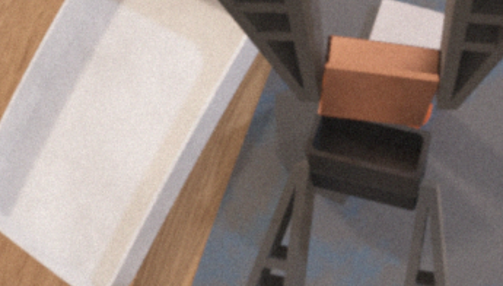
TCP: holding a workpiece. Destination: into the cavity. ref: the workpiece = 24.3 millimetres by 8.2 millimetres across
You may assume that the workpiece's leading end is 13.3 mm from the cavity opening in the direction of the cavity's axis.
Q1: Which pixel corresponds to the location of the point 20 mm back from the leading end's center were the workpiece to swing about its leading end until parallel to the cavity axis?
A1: (370, 62)
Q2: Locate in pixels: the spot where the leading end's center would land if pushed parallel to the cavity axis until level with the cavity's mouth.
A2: (371, 132)
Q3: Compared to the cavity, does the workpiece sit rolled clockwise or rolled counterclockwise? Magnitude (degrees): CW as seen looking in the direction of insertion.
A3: counterclockwise, 11.1 degrees
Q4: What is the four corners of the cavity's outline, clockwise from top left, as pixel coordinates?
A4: (322, 110), (425, 135), (415, 174), (310, 148)
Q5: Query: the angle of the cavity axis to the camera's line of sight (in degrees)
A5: 25.2 degrees
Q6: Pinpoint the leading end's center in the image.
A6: (371, 107)
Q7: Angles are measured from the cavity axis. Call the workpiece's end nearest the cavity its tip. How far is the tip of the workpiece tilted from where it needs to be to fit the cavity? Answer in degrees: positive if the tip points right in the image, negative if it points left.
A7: -7.6°
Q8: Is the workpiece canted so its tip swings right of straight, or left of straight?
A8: Left
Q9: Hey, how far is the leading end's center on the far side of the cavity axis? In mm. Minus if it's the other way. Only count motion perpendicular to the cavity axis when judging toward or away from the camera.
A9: 3
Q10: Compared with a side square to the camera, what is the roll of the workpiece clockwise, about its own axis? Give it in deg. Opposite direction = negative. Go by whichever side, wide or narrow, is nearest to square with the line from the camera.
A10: -8.7
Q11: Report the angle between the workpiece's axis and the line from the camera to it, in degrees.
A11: 30.0 degrees
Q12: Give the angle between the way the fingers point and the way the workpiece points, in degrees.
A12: 7.6 degrees
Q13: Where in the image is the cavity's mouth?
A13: (368, 141)
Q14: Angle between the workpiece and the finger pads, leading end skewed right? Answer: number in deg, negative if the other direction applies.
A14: -7.4
